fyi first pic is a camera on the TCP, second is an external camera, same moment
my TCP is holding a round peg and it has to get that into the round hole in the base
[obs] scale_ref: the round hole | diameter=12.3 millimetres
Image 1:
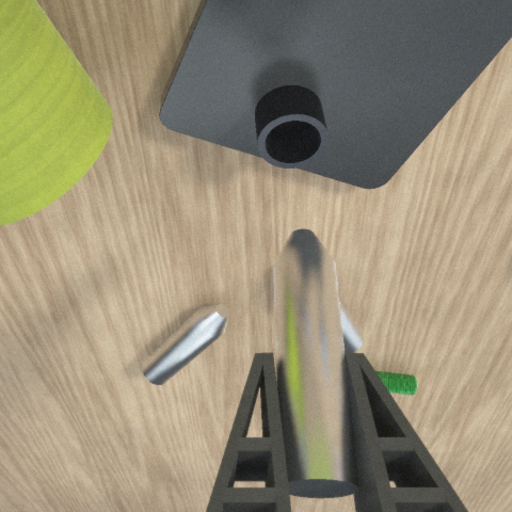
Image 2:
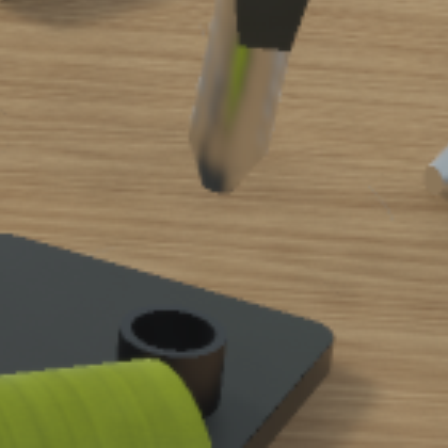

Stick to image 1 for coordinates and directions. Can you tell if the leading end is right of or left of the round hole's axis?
Left
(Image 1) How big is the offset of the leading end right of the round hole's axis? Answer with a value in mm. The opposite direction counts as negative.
-1.0
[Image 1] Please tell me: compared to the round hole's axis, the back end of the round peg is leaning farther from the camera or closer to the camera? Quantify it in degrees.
5° farther
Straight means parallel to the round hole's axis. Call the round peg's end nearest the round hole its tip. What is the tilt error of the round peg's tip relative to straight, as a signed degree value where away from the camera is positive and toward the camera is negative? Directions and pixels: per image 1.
-5°
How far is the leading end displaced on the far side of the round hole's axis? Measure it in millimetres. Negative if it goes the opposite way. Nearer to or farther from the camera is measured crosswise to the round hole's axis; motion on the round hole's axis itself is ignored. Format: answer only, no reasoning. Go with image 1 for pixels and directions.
4.2
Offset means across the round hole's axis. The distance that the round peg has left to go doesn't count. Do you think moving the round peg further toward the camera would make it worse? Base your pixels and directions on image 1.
No
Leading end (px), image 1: (302, 236)
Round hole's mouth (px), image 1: (292, 142)
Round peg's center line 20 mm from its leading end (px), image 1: (308, 328)
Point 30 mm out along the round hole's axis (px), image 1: (309, 247)
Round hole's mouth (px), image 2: (173, 330)
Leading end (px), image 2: (218, 184)
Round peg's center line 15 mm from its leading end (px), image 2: (238, 90)
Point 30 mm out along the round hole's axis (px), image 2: (192, 139)
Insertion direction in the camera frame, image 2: [-0.09, 0.96, 0.26]
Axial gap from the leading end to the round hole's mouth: 23.5 mm
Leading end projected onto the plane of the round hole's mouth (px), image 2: (202, 333)
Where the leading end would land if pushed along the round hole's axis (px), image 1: (290, 157)
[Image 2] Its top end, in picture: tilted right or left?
right
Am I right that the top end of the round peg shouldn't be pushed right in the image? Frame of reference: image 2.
Yes
